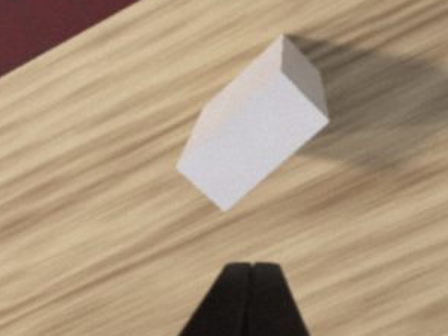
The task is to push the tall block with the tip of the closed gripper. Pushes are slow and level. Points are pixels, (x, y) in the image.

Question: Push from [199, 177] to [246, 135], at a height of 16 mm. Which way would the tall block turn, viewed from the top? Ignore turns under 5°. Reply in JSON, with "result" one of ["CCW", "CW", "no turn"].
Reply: {"result": "CCW"}
